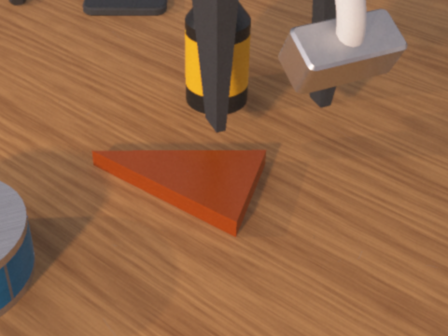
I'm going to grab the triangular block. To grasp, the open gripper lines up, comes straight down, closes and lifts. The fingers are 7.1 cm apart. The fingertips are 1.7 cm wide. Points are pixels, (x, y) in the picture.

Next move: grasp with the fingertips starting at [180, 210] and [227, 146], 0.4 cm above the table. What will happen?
It's held firmly, and lifts cleanly.
